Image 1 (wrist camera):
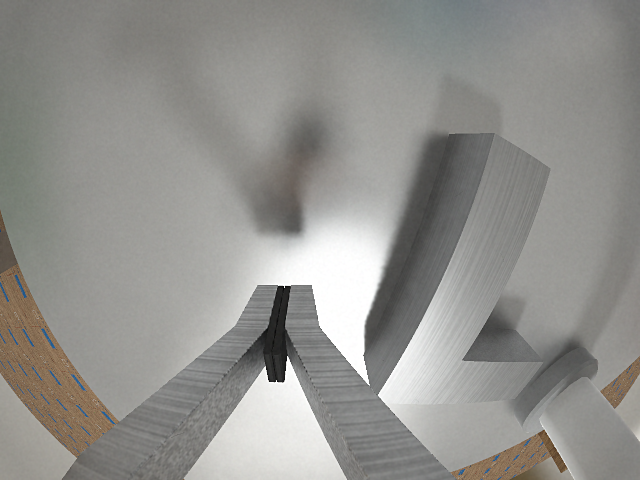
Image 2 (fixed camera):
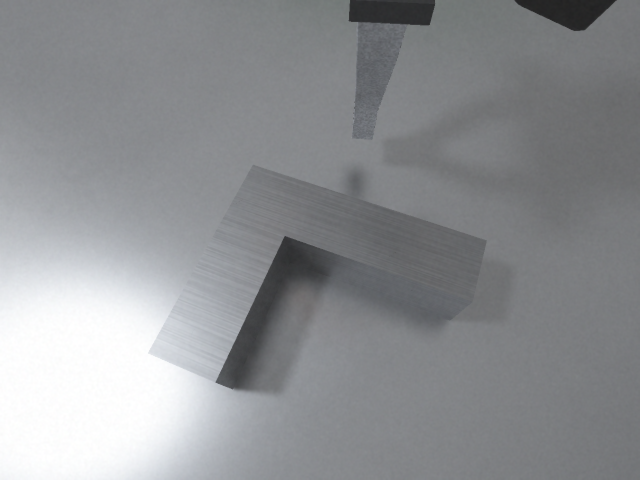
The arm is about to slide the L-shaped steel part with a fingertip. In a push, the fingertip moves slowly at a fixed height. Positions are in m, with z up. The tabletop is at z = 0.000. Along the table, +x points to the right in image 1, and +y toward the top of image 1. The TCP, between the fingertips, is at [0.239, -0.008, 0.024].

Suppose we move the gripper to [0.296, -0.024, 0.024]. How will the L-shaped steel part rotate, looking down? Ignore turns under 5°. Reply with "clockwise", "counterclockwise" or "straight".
straight
